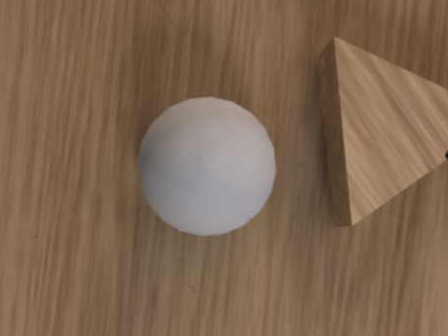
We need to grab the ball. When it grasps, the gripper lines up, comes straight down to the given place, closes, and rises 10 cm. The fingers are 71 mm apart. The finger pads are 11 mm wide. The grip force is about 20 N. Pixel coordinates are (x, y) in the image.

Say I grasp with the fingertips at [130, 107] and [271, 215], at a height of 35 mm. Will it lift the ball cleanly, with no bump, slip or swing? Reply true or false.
true
